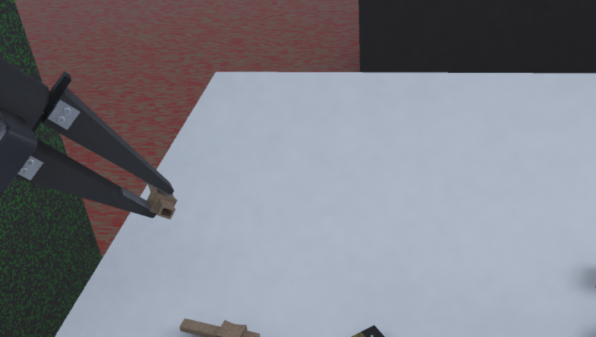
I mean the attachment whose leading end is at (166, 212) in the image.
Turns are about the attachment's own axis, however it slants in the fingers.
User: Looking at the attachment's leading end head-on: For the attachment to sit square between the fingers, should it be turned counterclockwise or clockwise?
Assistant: Clockwise
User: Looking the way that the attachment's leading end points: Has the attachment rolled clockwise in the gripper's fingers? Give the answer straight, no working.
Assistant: Yes
